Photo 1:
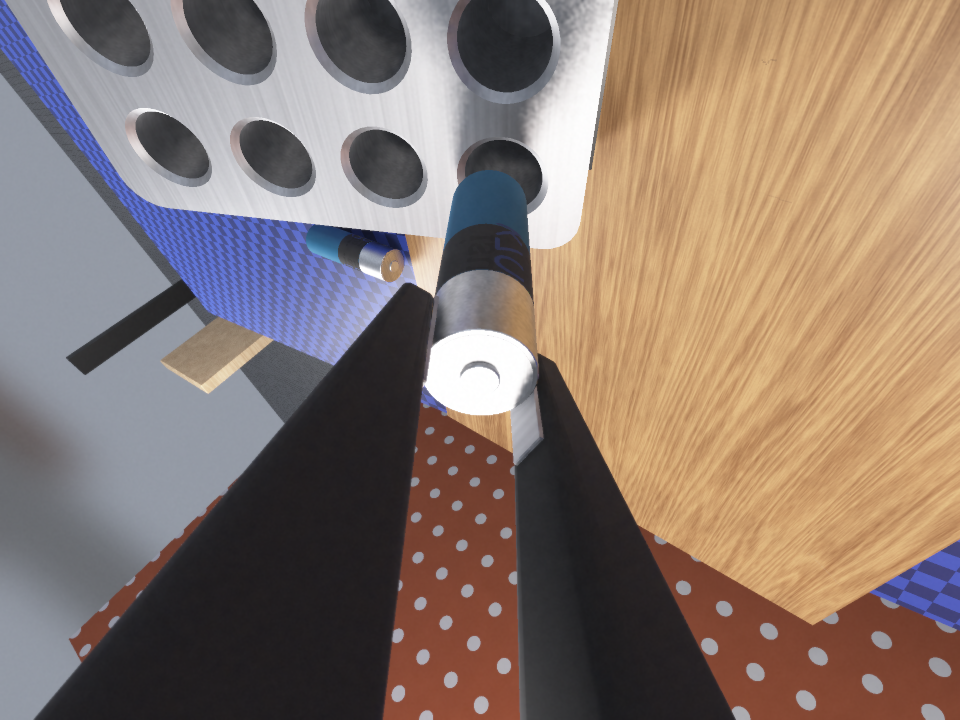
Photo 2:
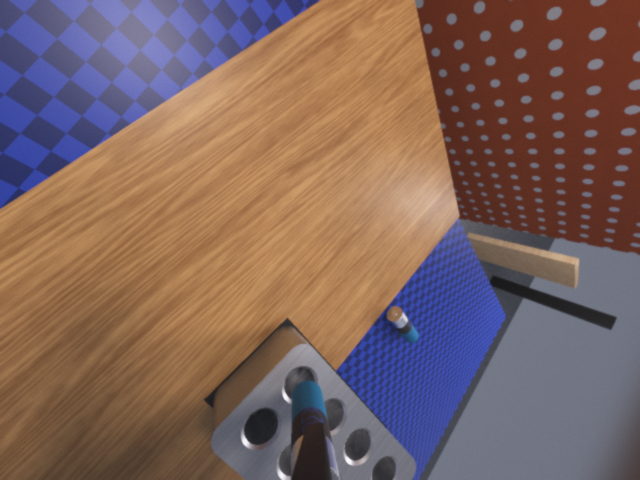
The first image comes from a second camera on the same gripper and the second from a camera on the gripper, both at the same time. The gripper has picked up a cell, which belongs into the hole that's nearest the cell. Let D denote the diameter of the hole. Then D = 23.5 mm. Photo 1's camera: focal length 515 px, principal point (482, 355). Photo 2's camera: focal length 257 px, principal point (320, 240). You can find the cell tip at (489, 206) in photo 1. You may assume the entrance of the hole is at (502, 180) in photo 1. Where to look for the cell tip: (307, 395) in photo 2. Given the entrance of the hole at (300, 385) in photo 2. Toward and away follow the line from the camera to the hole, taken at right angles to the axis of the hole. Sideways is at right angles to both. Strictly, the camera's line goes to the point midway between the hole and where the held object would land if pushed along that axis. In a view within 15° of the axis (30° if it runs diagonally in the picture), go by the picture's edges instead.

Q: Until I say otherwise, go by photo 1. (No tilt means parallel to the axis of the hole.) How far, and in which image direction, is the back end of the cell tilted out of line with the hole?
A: 6° to the right

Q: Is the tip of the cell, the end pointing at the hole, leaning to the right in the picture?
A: No

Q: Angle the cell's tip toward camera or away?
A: toward

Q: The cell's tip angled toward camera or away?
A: away

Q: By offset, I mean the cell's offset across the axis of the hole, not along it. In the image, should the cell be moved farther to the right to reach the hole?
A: Yes
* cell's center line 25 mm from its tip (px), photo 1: (486, 250)
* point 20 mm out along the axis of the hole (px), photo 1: (489, 223)
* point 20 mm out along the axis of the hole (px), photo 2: (309, 399)
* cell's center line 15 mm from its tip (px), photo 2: (308, 409)
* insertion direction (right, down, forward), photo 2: [-0.35, 0.05, 0.93]
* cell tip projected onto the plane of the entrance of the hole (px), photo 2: (301, 386)
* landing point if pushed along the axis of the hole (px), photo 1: (497, 180)
